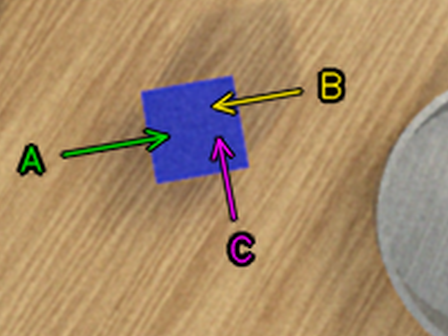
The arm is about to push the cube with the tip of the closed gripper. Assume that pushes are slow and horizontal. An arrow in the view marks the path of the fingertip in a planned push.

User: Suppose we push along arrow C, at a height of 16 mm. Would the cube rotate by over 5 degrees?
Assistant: Yes.
